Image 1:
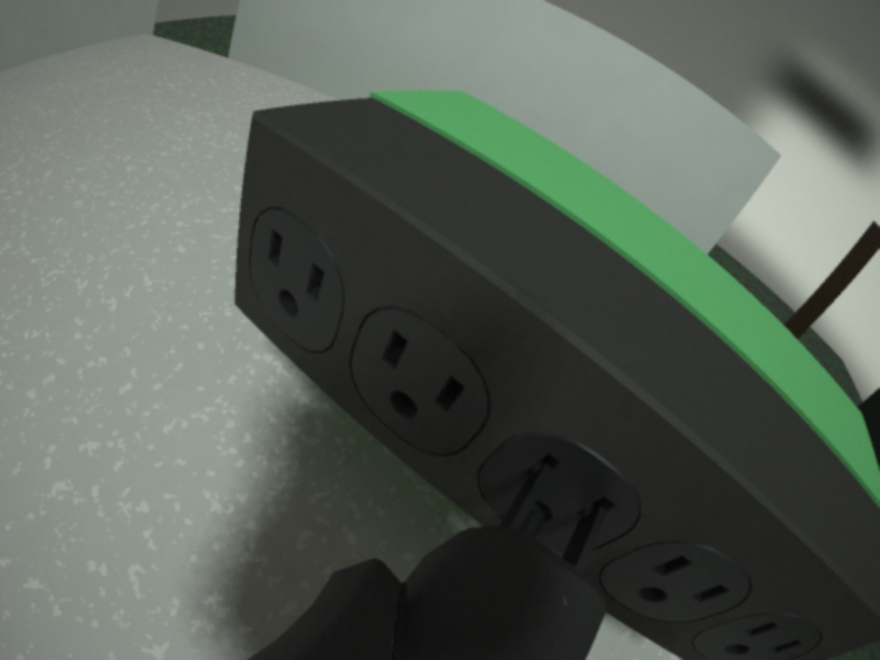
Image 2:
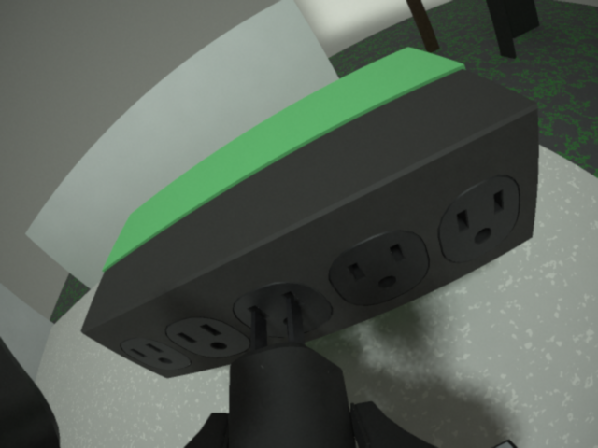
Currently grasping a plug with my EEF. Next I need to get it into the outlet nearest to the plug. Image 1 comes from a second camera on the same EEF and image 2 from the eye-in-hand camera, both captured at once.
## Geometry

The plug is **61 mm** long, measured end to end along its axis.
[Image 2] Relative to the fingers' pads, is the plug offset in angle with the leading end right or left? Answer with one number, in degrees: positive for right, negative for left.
0

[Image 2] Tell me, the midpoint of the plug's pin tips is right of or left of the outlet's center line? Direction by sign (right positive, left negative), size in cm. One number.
+0.01
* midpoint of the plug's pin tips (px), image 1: [551, 504]
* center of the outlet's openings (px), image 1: [553, 500]
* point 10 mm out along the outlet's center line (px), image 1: [532, 541]
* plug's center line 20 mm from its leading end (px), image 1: [502, 592]
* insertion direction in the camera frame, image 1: [0.53, -0.45, 0.72]
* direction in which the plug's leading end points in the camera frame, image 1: [0.53, -0.45, 0.72]
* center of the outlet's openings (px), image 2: [283, 313]
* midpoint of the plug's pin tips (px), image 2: [284, 316]
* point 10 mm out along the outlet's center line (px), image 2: [285, 340]
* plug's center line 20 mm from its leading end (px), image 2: [289, 373]
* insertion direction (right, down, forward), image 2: [-0.09, -0.64, 0.77]
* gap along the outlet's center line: 0.09 cm
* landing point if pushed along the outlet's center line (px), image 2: [284, 314]
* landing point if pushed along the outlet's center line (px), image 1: [553, 501]
